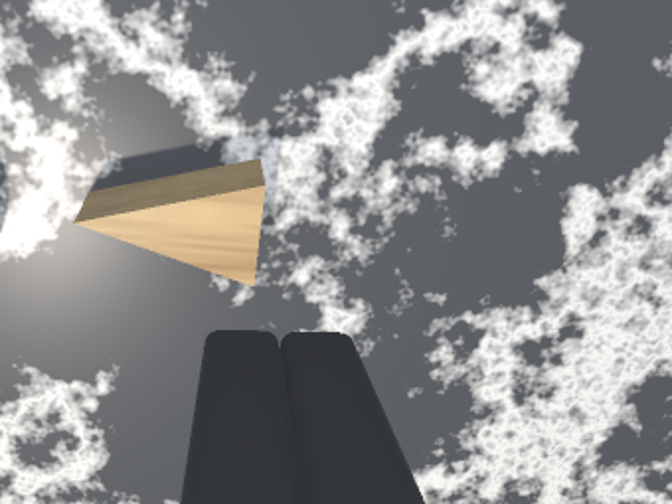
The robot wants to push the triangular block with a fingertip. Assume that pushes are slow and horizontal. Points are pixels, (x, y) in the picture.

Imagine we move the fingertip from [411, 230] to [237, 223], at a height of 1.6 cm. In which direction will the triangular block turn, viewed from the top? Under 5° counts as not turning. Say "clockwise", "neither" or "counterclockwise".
neither
